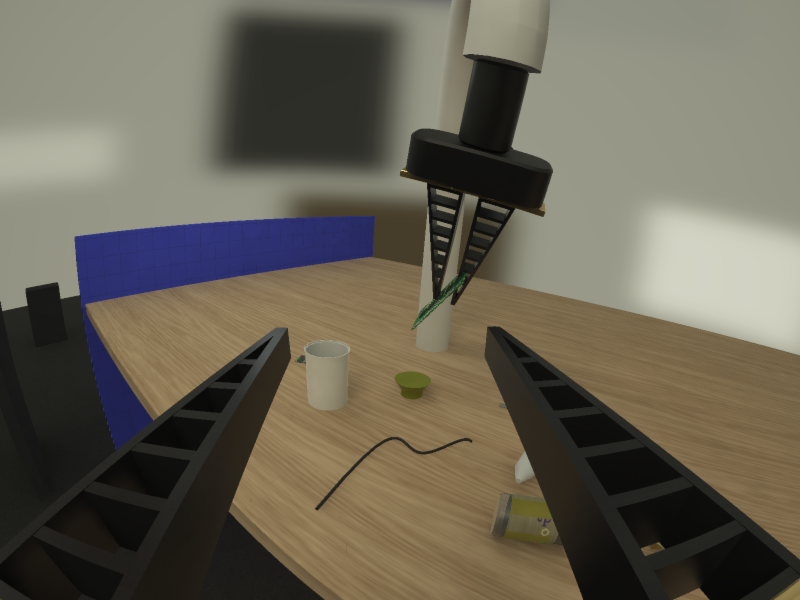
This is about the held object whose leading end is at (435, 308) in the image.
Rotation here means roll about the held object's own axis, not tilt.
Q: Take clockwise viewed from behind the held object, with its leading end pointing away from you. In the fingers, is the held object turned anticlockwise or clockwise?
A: Anticlockwise
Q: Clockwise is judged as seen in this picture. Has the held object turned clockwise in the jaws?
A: Yes
